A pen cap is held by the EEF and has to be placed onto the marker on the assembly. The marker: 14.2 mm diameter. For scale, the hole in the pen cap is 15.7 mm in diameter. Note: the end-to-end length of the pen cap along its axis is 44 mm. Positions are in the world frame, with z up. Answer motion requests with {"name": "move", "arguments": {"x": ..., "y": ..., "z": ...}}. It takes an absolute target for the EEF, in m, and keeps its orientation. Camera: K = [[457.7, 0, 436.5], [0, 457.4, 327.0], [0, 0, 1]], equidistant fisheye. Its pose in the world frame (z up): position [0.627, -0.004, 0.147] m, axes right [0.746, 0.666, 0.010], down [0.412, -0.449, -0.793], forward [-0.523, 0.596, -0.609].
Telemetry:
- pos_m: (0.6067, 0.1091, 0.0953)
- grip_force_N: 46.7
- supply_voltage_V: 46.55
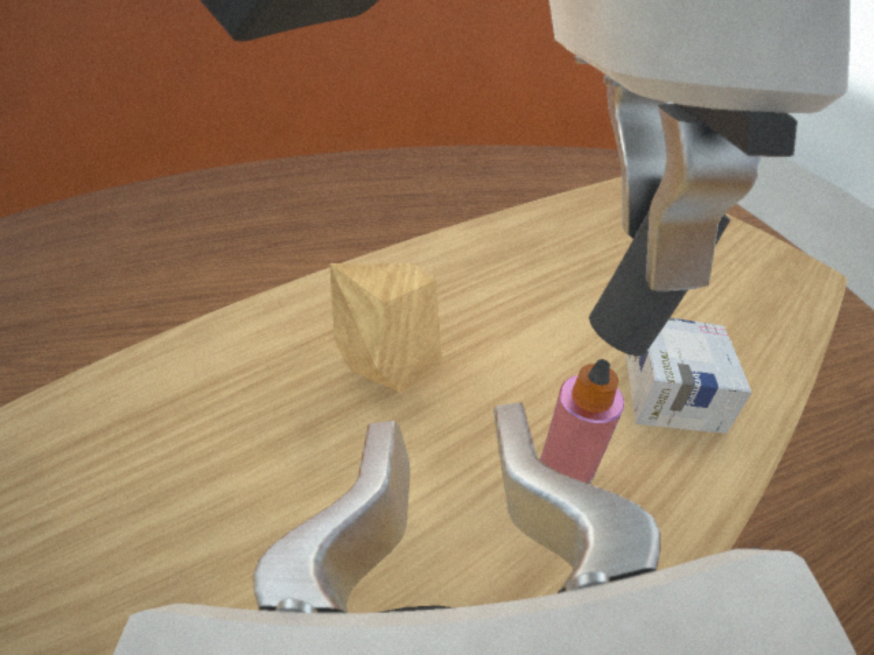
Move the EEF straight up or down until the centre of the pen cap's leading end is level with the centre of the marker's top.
{"name": "move", "arguments": {"x": 0.6067, "y": 0.1091, "z": 0.0837}}

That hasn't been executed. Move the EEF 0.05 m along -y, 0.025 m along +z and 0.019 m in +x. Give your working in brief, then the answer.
Now at (0.6067, 0.1091, 0.0953)
Move by (0.0190, -0.0500, 0.0250)
x: 0.6067 + 0.0190 = 0.6257
y: 0.1091 - 0.0500 = 0.0591
z: 0.0953 + 0.0250 = 0.1203
Answer: {"name": "move", "arguments": {"x": 0.6257, "y": 0.0591, "z": 0.1203}}
